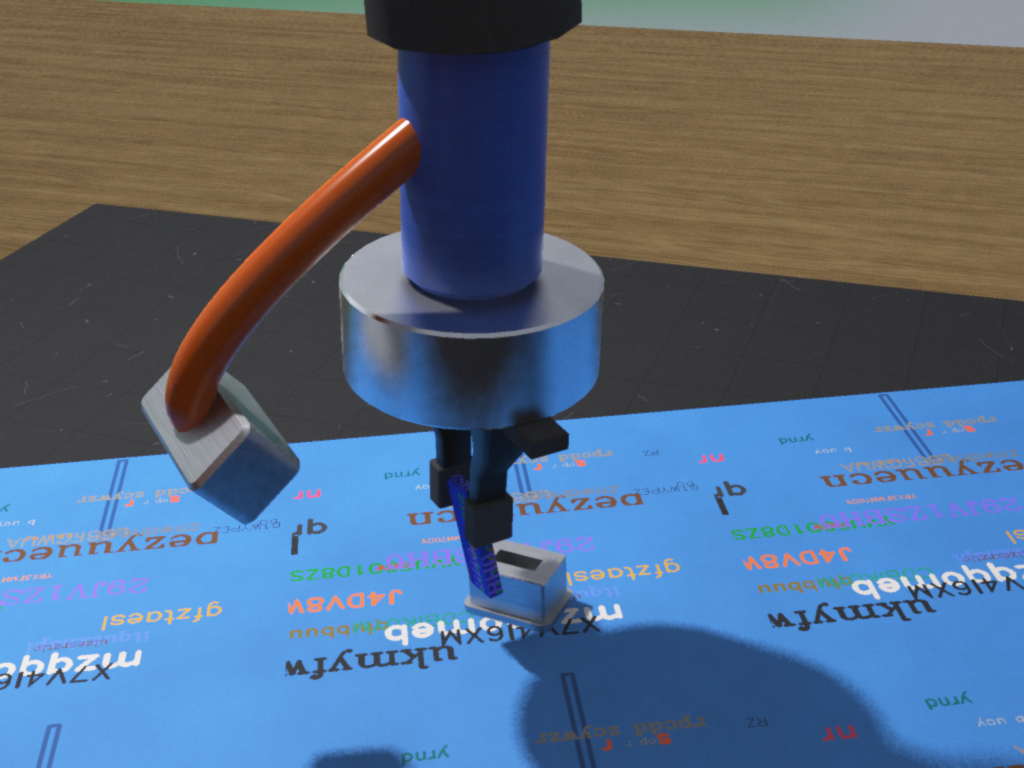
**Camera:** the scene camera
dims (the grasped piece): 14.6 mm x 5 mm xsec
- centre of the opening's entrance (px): x=517, y=560
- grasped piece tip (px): x=486, y=588
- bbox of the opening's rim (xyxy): [491, 549, 543, 571]
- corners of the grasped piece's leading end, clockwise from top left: x=473, y=583, x=482, y=578, x=500, y=594, x=491, y=598
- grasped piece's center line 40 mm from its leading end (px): x=463, y=484
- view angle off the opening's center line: 54.7°
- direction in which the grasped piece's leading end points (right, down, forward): [0.19, 0.89, 0.41]
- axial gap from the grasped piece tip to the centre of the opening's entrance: 0.34 cm
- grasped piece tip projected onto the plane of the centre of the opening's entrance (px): x=487, y=596
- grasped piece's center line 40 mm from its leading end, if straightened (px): x=481, y=487
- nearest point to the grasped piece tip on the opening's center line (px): x=516, y=552
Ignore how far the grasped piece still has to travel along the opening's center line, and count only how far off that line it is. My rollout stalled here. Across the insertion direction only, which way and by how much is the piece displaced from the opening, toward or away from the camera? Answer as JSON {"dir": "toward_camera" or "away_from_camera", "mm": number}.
{"dir": "toward_camera", "mm": 20.3}
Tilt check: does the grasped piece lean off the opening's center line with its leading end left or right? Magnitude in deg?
right, 8.4°
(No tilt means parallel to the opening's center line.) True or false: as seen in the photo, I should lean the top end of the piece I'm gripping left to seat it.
False
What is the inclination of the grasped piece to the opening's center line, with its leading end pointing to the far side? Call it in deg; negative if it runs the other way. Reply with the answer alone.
-4.6
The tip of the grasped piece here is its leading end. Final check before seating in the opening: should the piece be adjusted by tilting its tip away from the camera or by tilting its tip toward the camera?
It should be adjusted by tilting its tip 4.6° away from the camera.
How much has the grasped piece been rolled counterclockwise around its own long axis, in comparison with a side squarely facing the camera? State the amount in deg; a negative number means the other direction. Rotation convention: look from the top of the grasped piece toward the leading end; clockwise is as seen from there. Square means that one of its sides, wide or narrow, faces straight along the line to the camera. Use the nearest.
21.1
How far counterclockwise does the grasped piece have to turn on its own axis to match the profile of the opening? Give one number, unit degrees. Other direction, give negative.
34.8
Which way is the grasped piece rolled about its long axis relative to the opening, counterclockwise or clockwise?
clockwise
